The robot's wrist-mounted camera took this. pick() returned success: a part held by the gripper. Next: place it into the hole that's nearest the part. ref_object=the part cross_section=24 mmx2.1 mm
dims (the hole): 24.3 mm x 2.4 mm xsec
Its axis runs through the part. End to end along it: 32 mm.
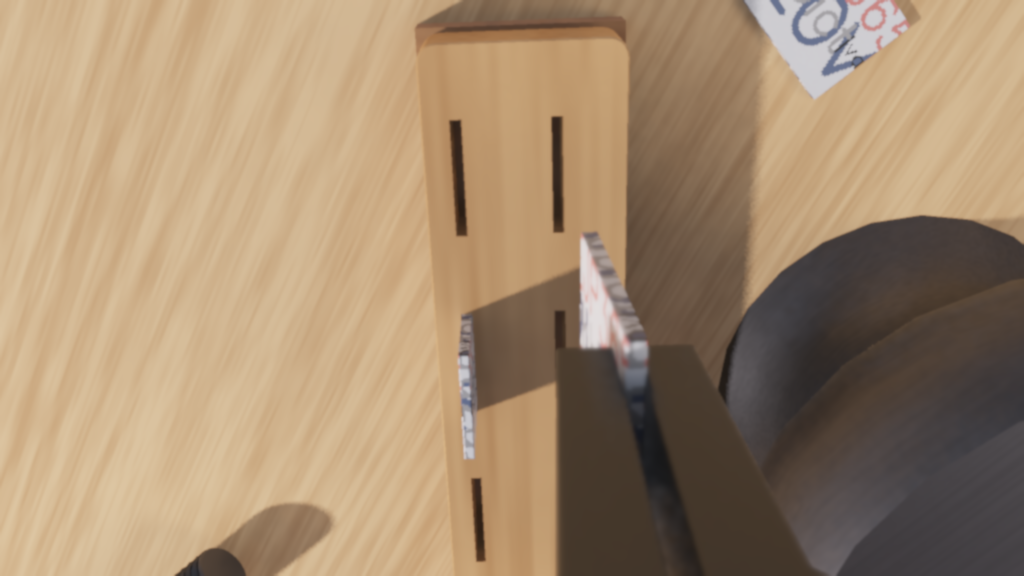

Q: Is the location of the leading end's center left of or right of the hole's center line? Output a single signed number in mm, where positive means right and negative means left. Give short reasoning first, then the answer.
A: Leading end at [588, 315], hole at [558, 176]
Gap along the axis ≈ 67.4 mm
Pushed straight in, it lands at [558, 176]
Its miss has a component of 0.1 px left
Scale that way ≈ 4.97 px/mm
Offset = 0.1 / 4.97 = 0.0 mm
So: 0.0

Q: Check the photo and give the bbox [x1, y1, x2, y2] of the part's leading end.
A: [580, 231, 597, 394]

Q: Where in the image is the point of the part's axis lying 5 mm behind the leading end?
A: [593, 332]

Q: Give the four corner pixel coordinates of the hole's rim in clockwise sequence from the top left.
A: [550, 116], [563, 115], [564, 232], [552, 233]

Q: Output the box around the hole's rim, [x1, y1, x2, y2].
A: [550, 115, 564, 233]

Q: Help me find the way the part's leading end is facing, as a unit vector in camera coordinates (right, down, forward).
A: [-0.07, -0.39, 0.92]

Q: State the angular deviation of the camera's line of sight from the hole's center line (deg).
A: 16°

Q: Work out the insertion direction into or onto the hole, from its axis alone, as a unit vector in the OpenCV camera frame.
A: [-0.01, -0.39, 0.92]

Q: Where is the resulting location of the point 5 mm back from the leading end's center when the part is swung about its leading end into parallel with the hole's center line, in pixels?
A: [591, 332]

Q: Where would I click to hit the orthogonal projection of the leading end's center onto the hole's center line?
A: [588, 315]
